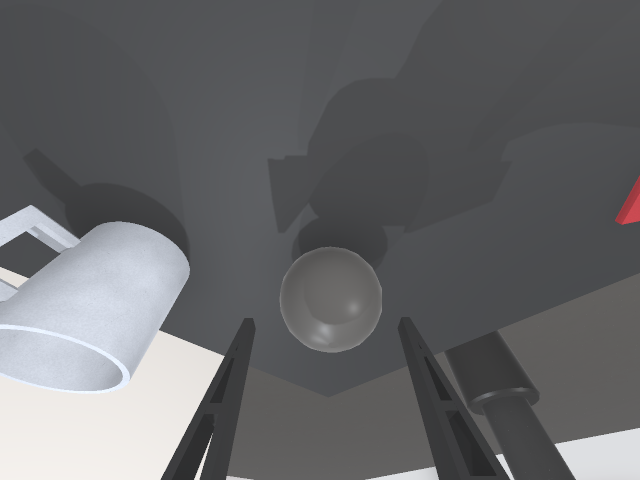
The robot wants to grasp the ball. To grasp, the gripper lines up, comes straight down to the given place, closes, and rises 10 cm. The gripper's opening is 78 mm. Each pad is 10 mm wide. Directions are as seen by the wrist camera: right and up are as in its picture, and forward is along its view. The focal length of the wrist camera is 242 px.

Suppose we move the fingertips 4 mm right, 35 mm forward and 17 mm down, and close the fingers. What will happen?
It slips out of the fingers as they lift.
